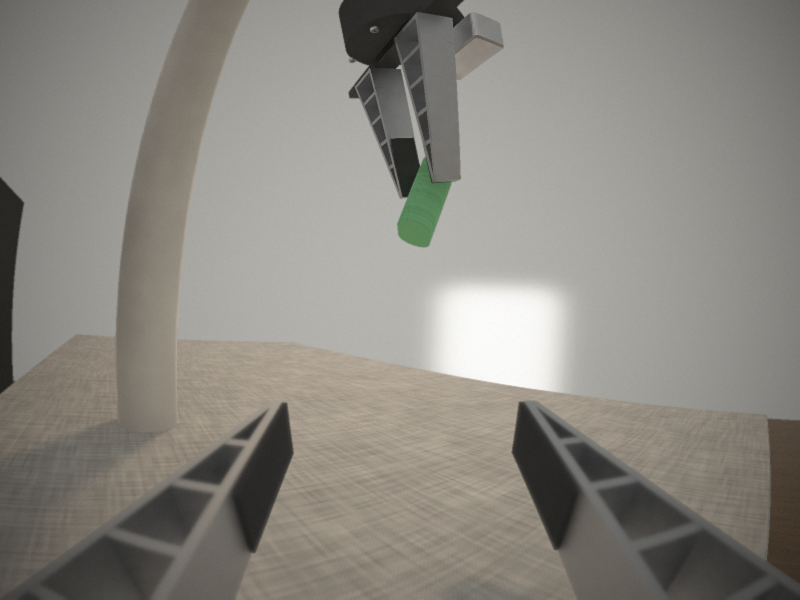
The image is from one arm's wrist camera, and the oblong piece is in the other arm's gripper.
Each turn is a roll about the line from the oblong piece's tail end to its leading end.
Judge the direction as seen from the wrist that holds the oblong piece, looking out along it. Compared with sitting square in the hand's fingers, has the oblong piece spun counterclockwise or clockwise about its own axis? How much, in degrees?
Clockwise, 31 deg
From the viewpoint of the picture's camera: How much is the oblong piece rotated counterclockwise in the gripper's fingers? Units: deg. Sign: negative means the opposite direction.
31
